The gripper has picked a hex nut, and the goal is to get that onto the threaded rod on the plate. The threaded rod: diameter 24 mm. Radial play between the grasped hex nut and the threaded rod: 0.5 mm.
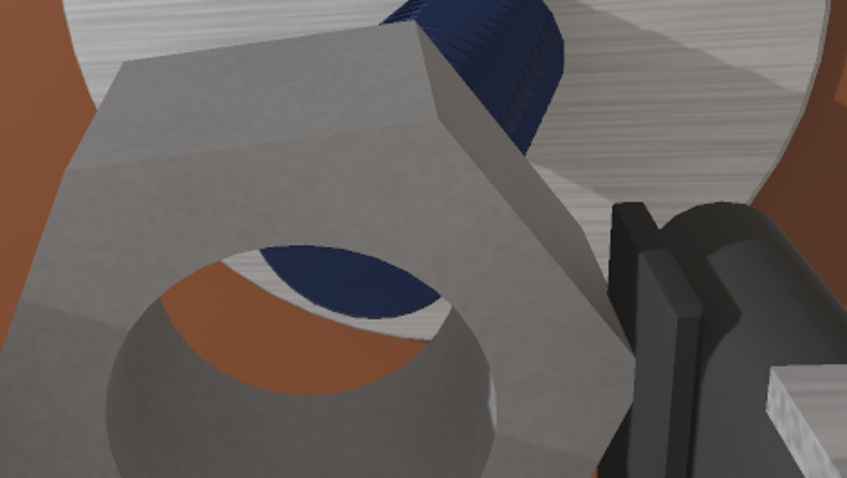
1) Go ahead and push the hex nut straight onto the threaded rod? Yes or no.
No. Swing the hex nut's tail end 18 degrees left and 3 degrees toward the top of the picture, pivoting on its leading end. Then push it straight on.
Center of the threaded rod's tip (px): (355, 207)
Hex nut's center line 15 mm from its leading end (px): (303, 370)
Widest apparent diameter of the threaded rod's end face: 238 px
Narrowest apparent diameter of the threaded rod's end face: 209 px
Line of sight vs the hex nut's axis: 29 degrees
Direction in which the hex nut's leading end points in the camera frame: [-0.02, -0.31, 0.95]
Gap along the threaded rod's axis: 13 mm
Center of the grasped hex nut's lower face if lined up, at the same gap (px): (308, 266)
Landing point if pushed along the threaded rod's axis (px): (355, 204)
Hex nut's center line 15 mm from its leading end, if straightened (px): (235, 354)
